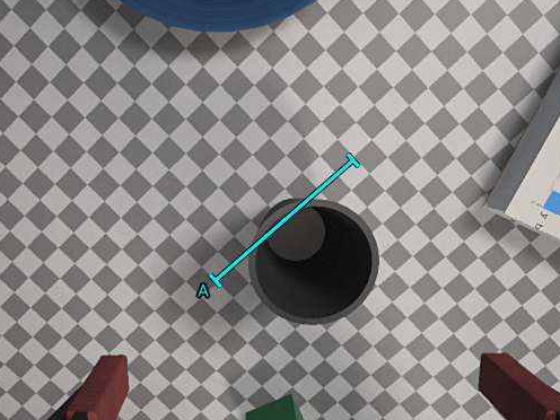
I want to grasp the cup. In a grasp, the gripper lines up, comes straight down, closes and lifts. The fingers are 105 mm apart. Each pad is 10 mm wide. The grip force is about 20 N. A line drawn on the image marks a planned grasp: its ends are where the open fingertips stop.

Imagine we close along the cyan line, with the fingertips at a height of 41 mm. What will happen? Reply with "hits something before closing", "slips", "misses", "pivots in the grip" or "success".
success
